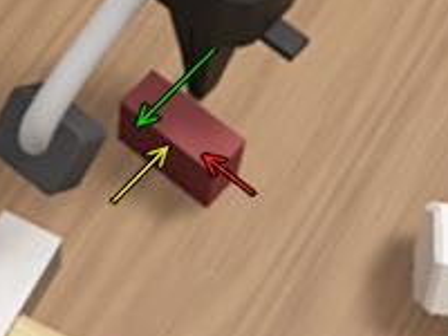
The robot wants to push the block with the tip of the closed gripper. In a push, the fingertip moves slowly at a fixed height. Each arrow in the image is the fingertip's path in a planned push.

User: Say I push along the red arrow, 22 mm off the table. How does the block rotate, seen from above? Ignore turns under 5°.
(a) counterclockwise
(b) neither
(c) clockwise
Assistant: b
